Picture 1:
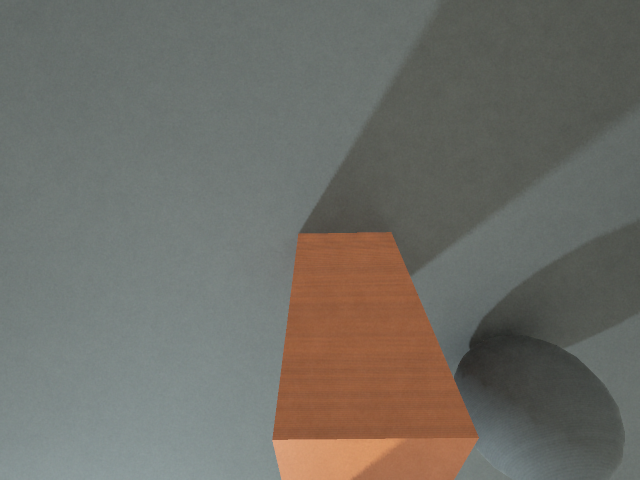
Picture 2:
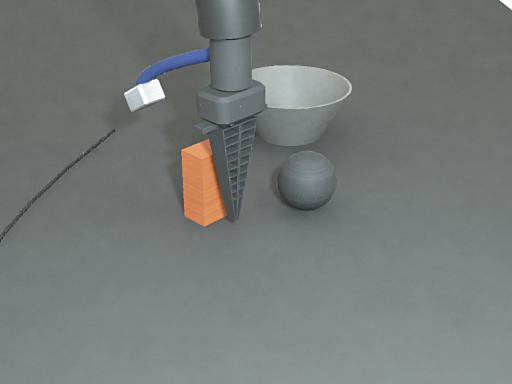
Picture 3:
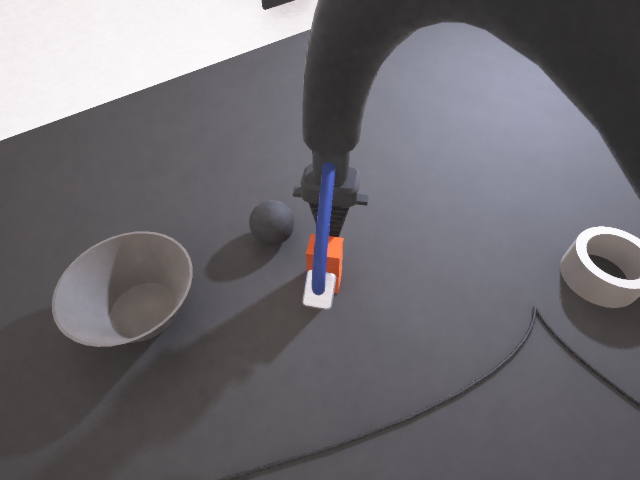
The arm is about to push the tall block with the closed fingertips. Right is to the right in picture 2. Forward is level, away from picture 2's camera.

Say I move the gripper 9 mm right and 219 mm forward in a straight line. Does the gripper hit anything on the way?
Yes.
